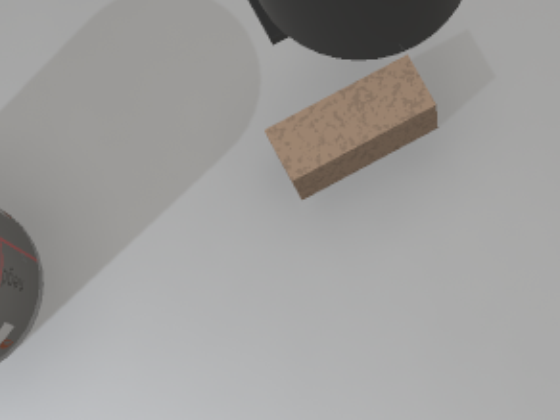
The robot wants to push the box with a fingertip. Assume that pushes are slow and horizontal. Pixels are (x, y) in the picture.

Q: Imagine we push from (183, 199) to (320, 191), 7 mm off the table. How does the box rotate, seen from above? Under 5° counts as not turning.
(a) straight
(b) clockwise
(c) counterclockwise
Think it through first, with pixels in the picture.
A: In the picture, it goes mostly right.
The center of mass is at (353, 129). Projected to the push's height, it's at (355, 134).
The push's line passes below the center of mass.
Pushing right, below the center of mass, turns it counterclockwise.
Answer: c
